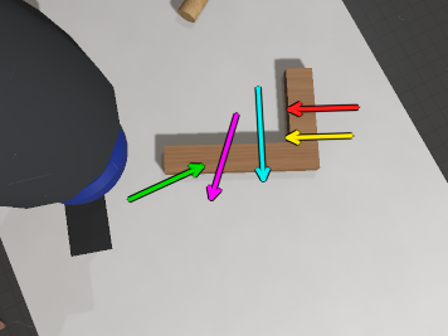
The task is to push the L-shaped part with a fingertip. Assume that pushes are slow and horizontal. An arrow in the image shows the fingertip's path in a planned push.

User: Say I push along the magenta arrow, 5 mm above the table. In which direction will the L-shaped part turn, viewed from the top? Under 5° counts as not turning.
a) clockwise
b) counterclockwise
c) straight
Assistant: b
